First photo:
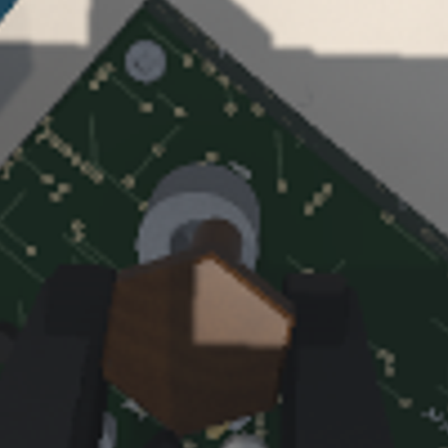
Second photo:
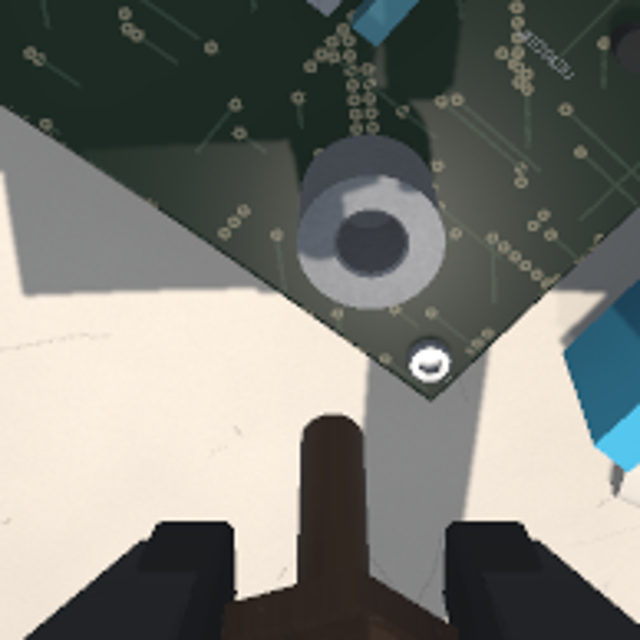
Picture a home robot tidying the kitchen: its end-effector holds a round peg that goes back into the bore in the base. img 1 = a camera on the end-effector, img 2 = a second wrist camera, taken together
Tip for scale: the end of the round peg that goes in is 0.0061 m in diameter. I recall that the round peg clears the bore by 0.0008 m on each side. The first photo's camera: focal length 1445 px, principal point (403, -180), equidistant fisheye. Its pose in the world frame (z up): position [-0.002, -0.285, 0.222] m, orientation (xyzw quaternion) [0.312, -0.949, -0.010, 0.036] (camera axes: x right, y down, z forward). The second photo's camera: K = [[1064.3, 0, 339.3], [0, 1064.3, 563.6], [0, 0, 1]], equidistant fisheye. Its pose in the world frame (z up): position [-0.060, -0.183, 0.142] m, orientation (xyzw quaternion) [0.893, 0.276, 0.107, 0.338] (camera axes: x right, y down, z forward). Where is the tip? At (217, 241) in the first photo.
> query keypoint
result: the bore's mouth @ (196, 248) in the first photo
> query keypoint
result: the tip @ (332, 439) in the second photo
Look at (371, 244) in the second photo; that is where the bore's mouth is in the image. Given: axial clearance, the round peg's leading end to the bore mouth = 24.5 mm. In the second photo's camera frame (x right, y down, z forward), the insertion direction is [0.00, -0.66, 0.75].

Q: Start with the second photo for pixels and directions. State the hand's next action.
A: Move the round peg 4.6 mm right and 9.5 mm towards the camera. Then push it straight in.
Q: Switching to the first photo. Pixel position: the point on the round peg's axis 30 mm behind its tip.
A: (198, 335)
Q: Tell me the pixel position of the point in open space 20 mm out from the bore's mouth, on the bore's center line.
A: (185, 301)
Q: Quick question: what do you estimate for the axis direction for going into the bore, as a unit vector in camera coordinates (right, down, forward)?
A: [-0.06, -0.04, 1.00]
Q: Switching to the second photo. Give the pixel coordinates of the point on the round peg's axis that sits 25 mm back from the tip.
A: (333, 622)
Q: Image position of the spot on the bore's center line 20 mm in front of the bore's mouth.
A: (377, 329)
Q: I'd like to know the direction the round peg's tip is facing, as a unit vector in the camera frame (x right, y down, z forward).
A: [-0.01, -0.67, 0.74]
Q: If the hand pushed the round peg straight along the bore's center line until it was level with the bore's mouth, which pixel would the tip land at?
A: (332, 319)
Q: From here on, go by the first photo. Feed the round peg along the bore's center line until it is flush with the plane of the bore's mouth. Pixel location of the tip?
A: (228, 183)
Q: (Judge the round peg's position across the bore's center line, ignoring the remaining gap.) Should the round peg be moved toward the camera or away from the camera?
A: away from the camera
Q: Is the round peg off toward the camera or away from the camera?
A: toward the camera
